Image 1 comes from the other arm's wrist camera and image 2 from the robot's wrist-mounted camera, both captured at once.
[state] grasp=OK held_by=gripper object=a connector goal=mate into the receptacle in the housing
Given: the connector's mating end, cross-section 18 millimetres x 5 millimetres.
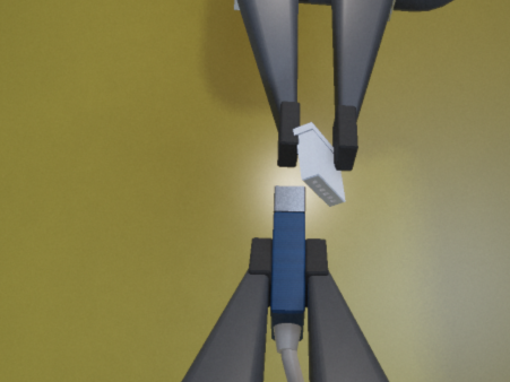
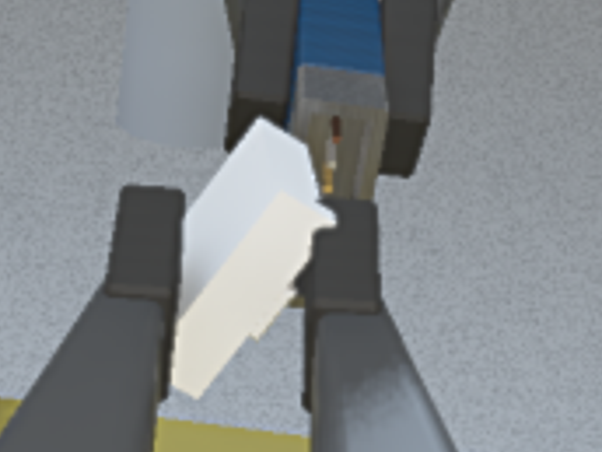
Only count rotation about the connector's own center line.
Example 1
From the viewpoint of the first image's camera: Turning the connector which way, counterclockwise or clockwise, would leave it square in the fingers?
clockwise
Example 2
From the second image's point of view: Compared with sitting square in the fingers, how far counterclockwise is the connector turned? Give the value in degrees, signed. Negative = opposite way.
-32
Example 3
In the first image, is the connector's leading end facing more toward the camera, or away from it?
toward
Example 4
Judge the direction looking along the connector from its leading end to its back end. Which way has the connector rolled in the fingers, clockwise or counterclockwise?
counterclockwise
